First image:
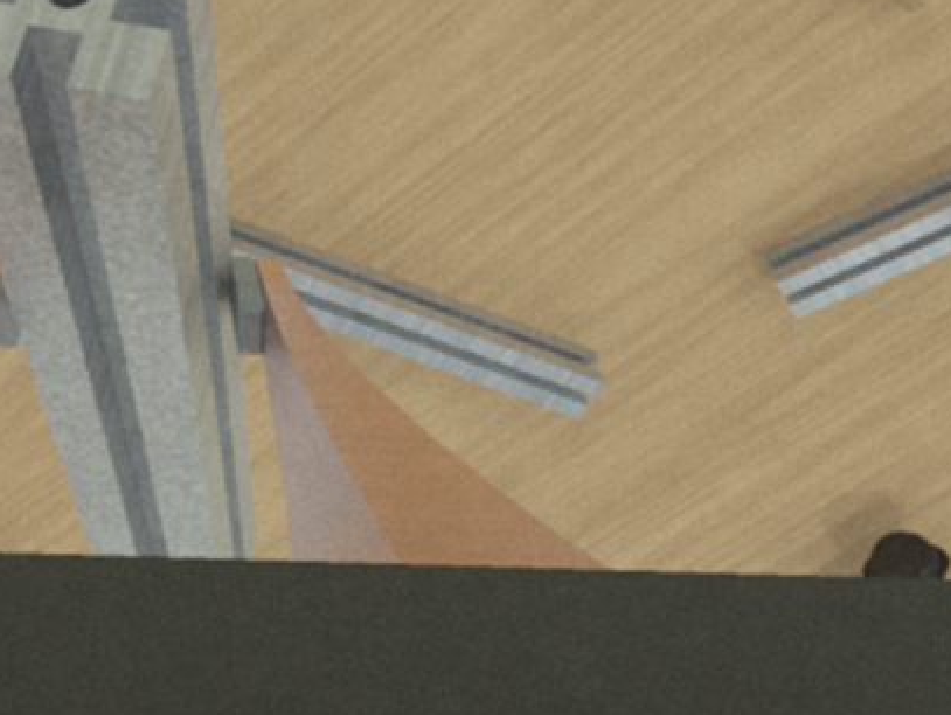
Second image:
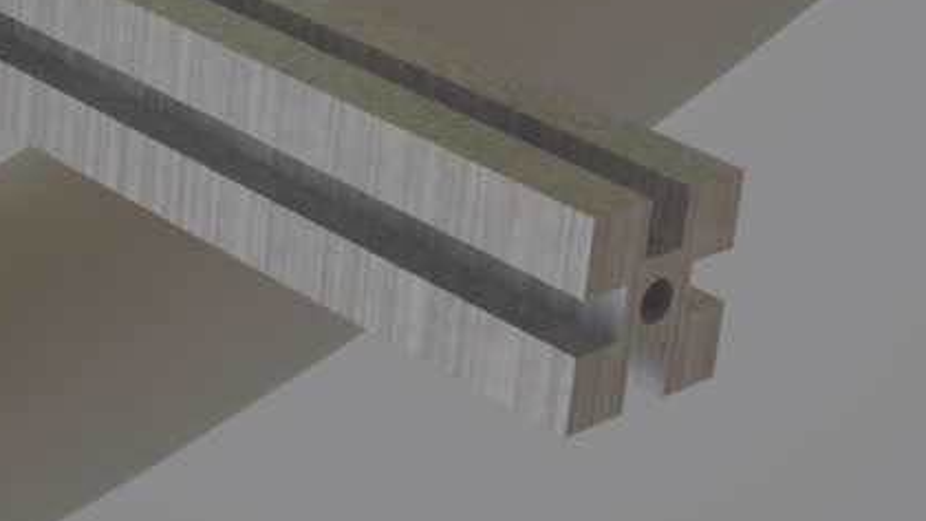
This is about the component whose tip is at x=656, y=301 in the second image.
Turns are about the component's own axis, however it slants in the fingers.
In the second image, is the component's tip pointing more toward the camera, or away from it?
toward
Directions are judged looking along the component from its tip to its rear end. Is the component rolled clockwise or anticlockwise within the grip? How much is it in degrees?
13° anticlockwise
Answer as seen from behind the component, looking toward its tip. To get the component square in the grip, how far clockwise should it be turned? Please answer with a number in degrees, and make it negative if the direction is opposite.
-13
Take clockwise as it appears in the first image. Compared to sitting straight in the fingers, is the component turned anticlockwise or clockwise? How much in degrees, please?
13° clockwise
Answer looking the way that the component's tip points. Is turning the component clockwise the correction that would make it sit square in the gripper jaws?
no
